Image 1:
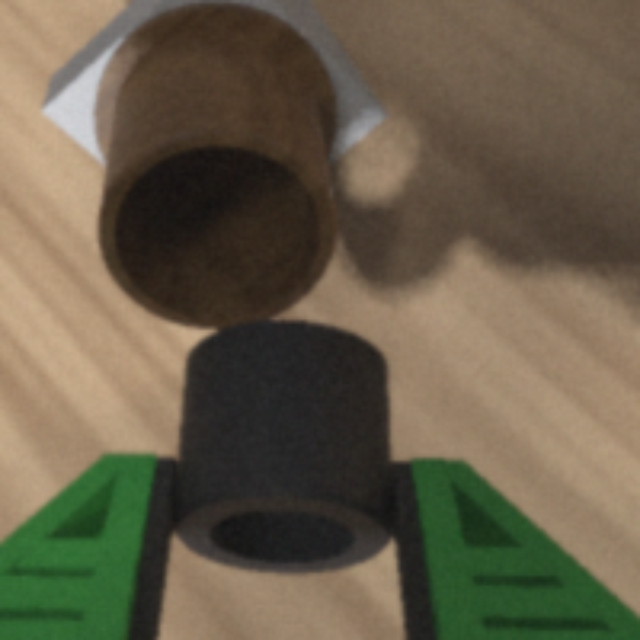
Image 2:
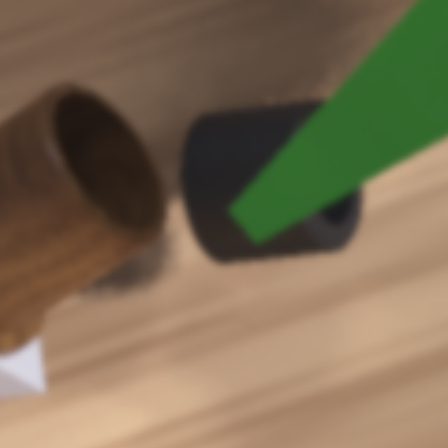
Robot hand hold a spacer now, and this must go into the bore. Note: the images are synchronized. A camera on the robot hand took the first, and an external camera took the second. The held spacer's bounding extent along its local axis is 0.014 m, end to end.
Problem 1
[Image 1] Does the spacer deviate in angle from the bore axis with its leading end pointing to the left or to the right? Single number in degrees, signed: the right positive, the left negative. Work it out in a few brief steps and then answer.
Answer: Leading end at [286, 370]
10 mm back along its center line: [283, 486]
If it were straight, that would be at [294, 455]
The difference has a component of 11.8 px to the left
At about 13.0 px/mm, that's 11.8 / 13.0 = 0.9 mm
Its back end leans asin(0.9 / 10) = 5° that way, so its leading end points to the right
Answer: 5

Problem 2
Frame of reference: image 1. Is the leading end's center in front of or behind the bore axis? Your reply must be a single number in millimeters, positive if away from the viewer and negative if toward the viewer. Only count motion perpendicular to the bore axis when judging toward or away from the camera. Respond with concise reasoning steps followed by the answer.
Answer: Image 1: leading end at [286, 370], bore at [217, 236]
Image 2: leading end at [217, 188], bore at [107, 161]
Let g be the gap along the axis, d the offset away from image 1's camera, and s the offset to the right in image 1
s ≈ 5.1 mm
In image 1 it looks 11.2 mm out along the axis: 0.54 g + 0.84 d - 0.04 s = 11.2
In image 2 it looks 8.3 mm out along the axis: 0.88 g + 0.03 d + 0.47 s = 8.3
Solving: g = 6.4 mm, d = 9.5 mm
Answer: 9.5

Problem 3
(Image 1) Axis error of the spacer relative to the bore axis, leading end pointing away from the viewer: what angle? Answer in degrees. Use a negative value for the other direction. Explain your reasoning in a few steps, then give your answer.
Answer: If it were straight, the spacer would be seen about 39° from end-on
It's seen about 62° from end-on
Its back end leans 62 - 39 = 23° away from the viewer, so its leading end points toward the viewer
Answer: -23
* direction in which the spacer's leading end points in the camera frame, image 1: [0.04, -0.78, 0.63]
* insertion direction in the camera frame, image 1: [-0.04, -0.47, 0.88]
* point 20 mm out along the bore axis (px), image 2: [244, 69]
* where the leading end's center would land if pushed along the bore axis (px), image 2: [174, 216]
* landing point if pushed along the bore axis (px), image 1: [282, 324]
